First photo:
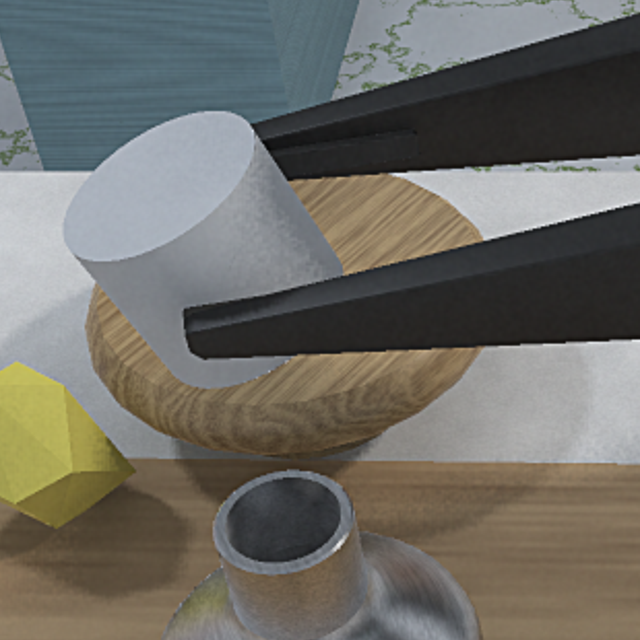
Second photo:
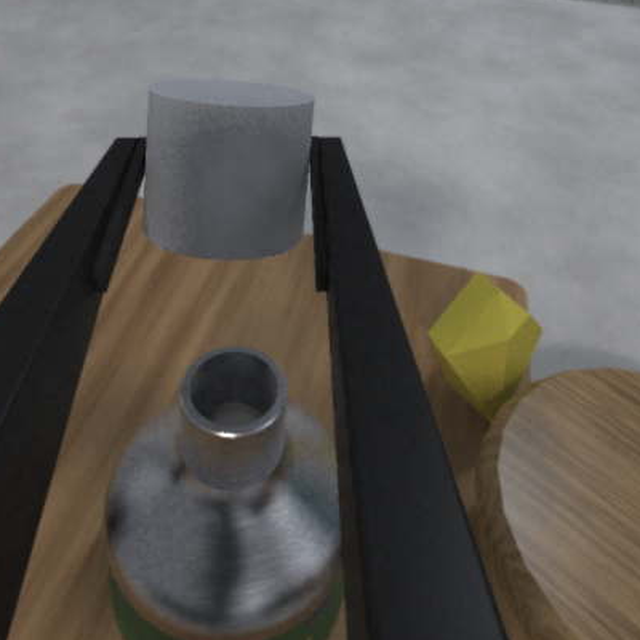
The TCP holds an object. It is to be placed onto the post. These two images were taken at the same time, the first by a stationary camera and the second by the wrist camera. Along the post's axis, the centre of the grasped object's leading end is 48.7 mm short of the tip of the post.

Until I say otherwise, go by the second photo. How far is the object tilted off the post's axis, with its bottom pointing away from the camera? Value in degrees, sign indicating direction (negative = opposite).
-19
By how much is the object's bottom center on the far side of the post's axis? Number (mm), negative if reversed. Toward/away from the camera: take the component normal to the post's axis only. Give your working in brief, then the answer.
The second photo: bottom at (223, 229), post at (234, 386)
The first photo: bottom at (254, 313), post at (283, 519)
Let g be the gap along the axis, d the offset away from the second photo's camera, and s the offset to the right in the second photo
s ≈ -2.8 mm
In the second photo it looks 27.8 mm out along the axis: 0.63 g + 0.78 d + 0.01 s = 27.8
In the first photo it looks 3.4 mm across the axis (right is positive): -1.0 d + 0.03 s = 3.4
Solving: g = 48.5 mm, d = -3.5 mm
Answer: -3.5
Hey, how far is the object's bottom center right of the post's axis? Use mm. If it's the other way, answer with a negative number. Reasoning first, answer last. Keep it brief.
Bottom at (223, 229), post at (234, 386)
Gap along the axis ≈ 48.7 mm
Pushed straight on, it lands at (221, 400)
Its miss has a component of 12.3 px left
Scale that way ≈ 4.4 px/mm
Offset = 12.3 / 4.4 = 2.8 mm
Answer: -2.8
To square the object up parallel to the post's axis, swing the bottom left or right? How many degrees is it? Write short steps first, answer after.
Bottom at (223, 229)
20 mm back along its center line: (230, 128)
If it were straight, that would be at (224, 141)
The difference has a component of 5.0 px right
At about 5.48 px/mm, that's 5.0 / 5.48 = 0.9 mm
Its tail end leans asin(0.9 / 20) = 3° that way, so its bottom points left
Answer: 3 degrees right
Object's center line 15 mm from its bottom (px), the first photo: (202, 243)
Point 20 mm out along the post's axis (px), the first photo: (263, 438)
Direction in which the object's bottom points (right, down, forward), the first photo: [0.36, 0.62, 0.70]
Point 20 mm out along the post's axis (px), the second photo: (235, 324)
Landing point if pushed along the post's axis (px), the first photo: (305, 525)
